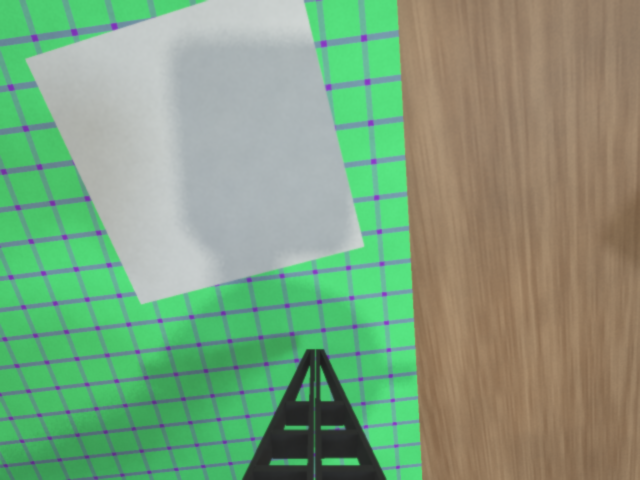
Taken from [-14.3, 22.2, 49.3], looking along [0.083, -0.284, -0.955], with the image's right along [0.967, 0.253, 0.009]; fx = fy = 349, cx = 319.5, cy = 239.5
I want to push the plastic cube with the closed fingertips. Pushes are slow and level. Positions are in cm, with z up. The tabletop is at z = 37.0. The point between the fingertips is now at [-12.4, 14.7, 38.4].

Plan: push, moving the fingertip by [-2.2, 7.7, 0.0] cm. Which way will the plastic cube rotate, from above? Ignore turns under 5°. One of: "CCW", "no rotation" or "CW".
CCW

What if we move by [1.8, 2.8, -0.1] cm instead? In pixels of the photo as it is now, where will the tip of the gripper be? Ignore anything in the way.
[383, 299]

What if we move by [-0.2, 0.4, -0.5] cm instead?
[311, 337]

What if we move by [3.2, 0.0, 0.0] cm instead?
[399, 374]

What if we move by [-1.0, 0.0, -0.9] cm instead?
[289, 335]

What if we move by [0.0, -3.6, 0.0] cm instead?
[292, 432]

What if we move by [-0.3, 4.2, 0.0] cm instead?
[339, 248]
